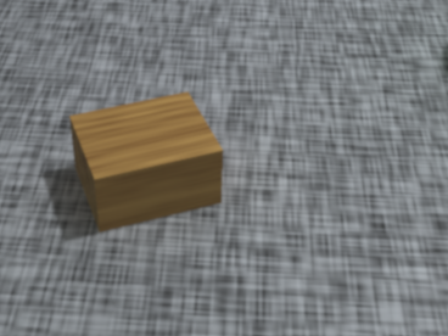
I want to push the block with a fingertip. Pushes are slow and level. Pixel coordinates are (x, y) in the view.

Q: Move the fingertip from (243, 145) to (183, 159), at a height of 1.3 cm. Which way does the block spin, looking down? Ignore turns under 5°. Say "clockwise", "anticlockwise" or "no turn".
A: no turn
